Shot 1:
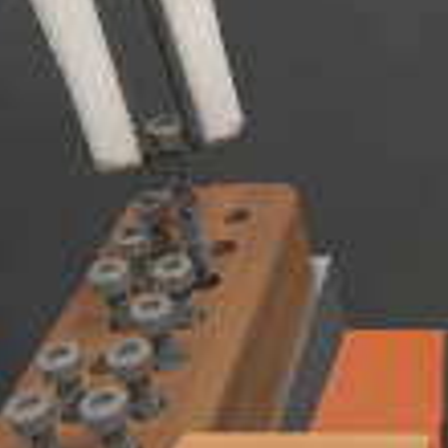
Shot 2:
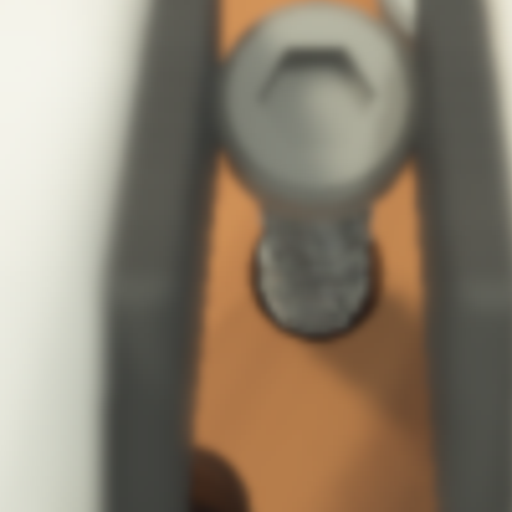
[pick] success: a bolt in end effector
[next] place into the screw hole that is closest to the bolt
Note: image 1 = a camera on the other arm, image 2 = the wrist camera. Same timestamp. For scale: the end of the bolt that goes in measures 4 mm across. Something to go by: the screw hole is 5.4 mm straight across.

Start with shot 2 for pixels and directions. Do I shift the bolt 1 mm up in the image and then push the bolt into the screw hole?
Yes. It's already straight, so go ahead.
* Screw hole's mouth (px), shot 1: (205, 282)
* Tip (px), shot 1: (203, 273)
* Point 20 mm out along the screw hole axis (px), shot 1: (175, 181)
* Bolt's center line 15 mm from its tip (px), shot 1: (183, 197)
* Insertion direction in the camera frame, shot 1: [0.12, 0.85, 0.52]
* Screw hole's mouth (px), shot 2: (317, 272)
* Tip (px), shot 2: (314, 283)
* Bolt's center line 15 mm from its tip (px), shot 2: (316, 196)
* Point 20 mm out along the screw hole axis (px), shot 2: (332, 152)
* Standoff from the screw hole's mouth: 1 mm
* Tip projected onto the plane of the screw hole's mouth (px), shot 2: (314, 290)
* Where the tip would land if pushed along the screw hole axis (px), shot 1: (205, 280)

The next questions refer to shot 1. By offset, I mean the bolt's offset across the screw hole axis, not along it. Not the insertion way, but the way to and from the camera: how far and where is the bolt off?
1 mm too far from the camera

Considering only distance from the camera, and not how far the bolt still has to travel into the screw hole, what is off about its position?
It is too far from the camera
